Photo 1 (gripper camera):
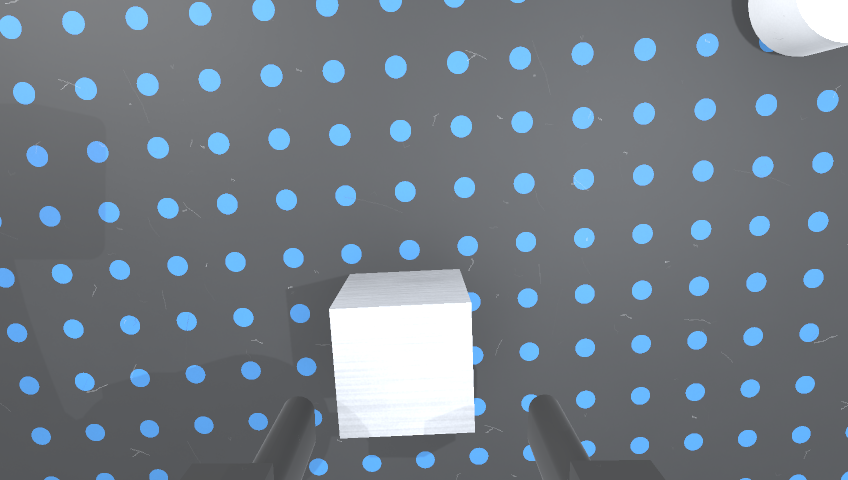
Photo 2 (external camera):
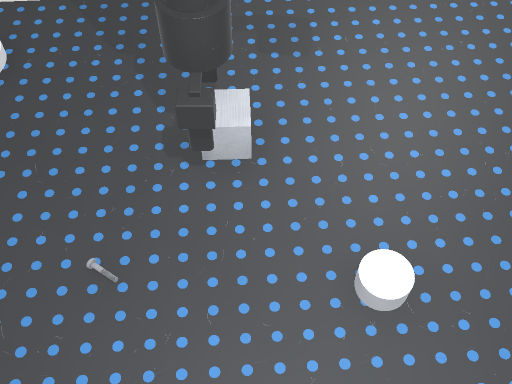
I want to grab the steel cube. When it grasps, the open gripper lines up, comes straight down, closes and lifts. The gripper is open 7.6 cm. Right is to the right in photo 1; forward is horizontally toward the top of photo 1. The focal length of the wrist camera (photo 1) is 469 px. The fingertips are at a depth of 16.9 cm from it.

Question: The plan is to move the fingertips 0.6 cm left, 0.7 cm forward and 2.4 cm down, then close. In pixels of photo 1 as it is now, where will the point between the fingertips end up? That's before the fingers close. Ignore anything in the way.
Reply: (406, 372)

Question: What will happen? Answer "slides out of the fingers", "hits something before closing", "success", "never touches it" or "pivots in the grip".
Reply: success
